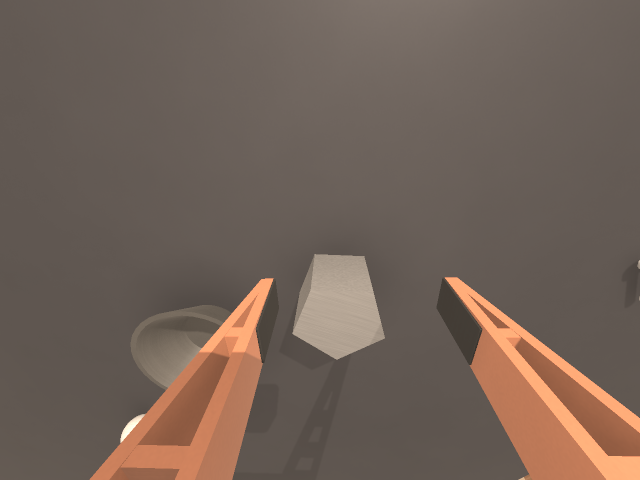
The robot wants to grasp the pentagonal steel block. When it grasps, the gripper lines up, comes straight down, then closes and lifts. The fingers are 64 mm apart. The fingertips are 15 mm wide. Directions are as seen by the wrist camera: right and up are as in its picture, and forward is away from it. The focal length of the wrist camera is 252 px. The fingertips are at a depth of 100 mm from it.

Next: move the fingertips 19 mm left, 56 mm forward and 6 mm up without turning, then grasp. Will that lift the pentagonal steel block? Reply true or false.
false

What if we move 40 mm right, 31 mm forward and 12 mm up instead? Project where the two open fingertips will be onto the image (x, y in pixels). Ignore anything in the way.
(362, 257) and (487, 256)

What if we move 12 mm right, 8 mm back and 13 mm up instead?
(305, 262) and (481, 260)

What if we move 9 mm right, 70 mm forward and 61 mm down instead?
(308, 360) and (403, 361)

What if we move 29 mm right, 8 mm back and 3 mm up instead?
(351, 289) and (530, 288)

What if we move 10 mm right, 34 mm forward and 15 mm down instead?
(305, 308) and (426, 308)

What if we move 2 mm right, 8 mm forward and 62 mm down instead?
(283, 433) and (434, 436)

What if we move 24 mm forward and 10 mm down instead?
(285, 302) and (415, 302)

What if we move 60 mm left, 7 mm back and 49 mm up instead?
(115, 167) and (283, 162)
